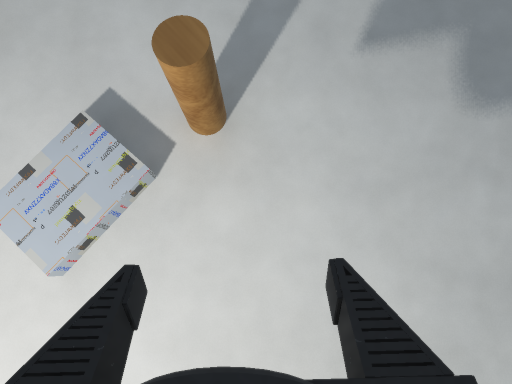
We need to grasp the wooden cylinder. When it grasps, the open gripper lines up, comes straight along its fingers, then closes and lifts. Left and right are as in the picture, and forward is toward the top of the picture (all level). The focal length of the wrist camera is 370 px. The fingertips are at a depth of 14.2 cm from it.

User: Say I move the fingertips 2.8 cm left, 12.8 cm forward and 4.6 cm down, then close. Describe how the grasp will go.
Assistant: It's held firmly, and lifts cleanly.
